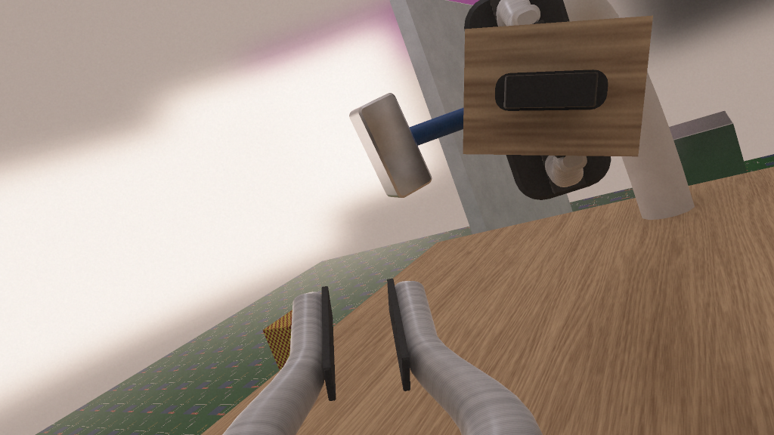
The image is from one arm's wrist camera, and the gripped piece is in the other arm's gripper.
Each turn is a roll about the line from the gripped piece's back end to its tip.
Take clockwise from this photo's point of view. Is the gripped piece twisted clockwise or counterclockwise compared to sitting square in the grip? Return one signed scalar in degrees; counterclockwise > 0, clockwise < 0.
-20.2

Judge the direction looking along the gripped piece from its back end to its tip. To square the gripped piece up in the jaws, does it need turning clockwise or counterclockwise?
clockwise

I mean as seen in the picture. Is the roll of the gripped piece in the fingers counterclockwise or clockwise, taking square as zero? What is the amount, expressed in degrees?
20.2° clockwise

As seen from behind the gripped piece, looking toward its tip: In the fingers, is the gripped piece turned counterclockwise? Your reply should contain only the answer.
yes
